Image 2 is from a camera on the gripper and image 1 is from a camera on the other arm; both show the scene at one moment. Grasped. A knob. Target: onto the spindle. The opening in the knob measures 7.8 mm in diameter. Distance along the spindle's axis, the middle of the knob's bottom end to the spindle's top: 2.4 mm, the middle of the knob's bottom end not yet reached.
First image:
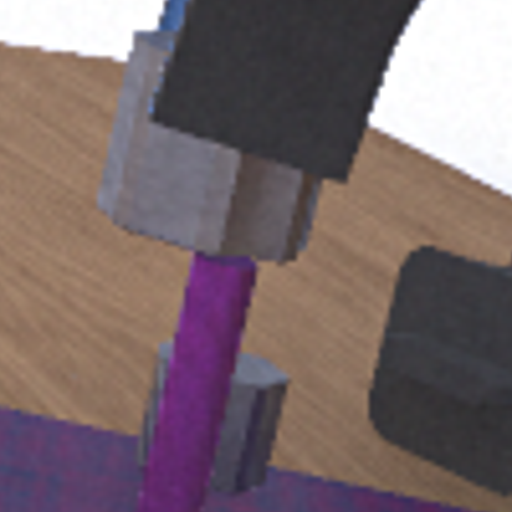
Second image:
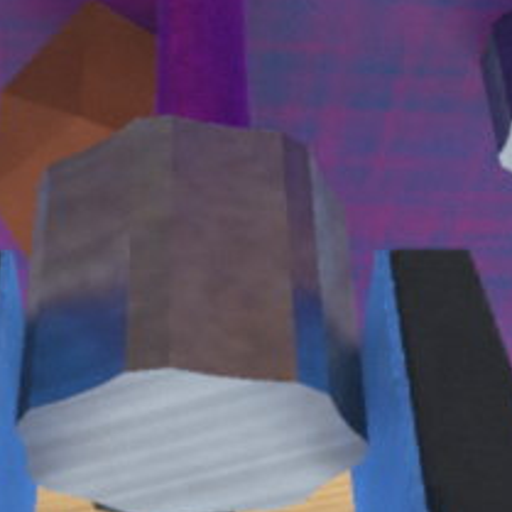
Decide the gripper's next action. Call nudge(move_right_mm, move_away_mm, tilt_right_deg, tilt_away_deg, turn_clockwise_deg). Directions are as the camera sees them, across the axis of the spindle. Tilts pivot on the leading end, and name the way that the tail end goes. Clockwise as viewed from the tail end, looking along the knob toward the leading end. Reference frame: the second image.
nudge(1.1, -3.3, 0, 0, 0)
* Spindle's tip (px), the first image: (226, 259)
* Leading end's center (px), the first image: (201, 231)
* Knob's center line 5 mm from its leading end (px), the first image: (211, 188)
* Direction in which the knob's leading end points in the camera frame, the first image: [-0.19, 0.95, 0.23]
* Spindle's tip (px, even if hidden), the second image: (203, 162)
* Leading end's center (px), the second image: (189, 211)
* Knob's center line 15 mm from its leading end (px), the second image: (189, 384)
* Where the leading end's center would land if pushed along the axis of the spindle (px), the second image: (189, 187)
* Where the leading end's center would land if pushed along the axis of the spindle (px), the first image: (196, 251)
